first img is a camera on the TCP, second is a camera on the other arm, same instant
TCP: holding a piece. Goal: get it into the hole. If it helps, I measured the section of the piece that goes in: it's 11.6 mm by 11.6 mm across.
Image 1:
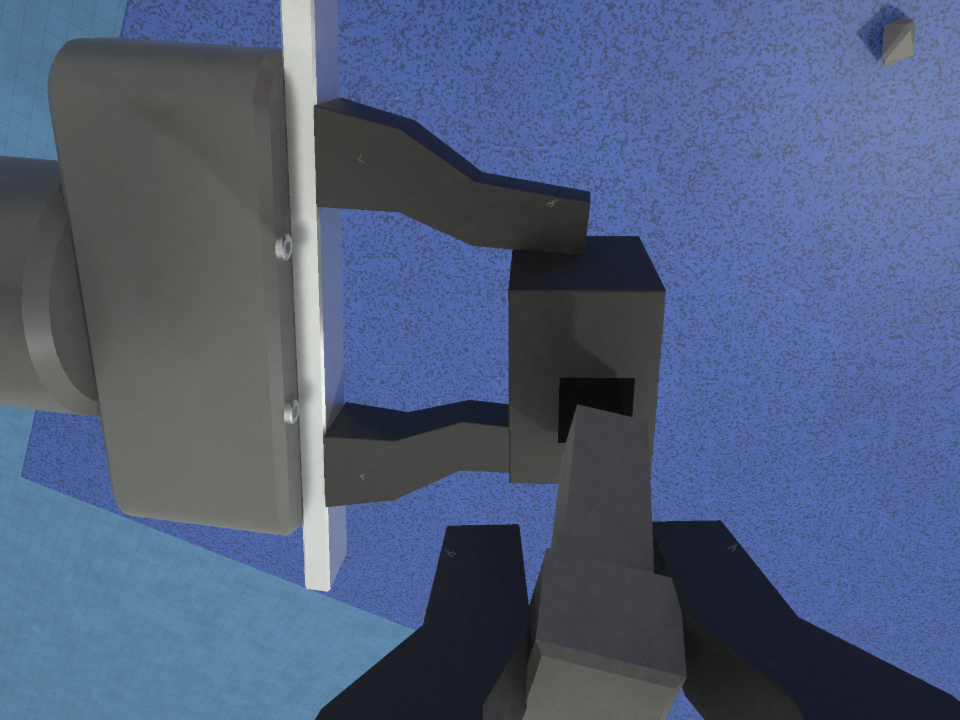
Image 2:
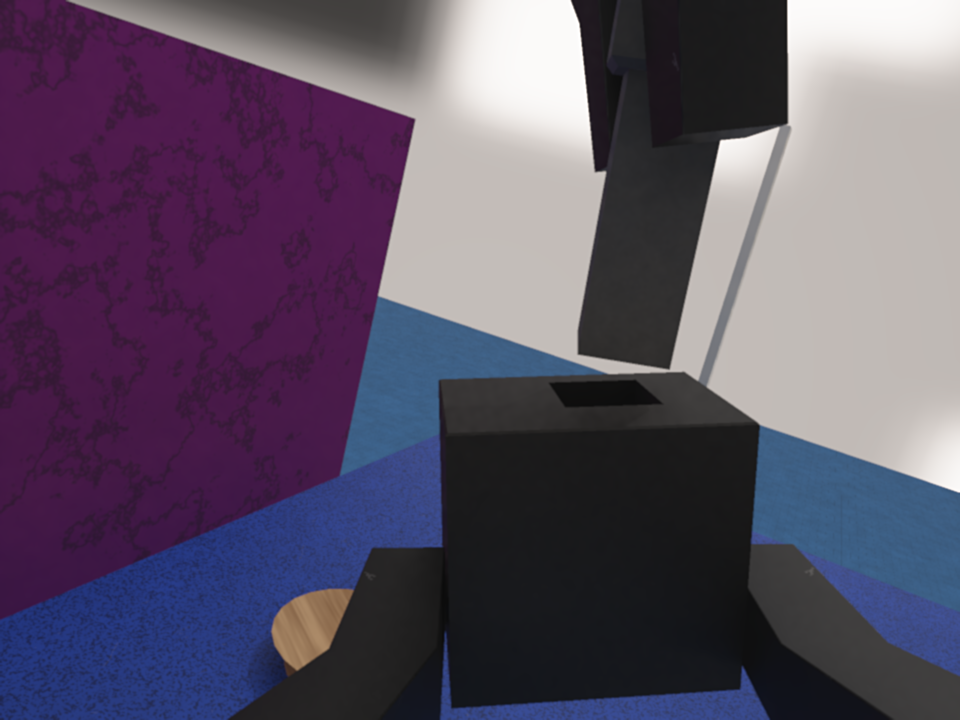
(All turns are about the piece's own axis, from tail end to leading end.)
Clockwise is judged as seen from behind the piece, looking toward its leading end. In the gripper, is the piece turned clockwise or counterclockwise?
Clockwise
